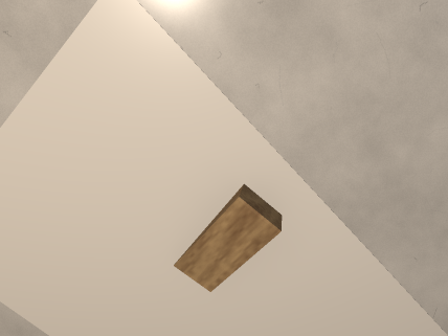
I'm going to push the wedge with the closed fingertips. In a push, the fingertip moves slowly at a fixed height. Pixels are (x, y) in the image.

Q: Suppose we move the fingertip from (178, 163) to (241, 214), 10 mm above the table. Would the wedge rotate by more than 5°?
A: Yes
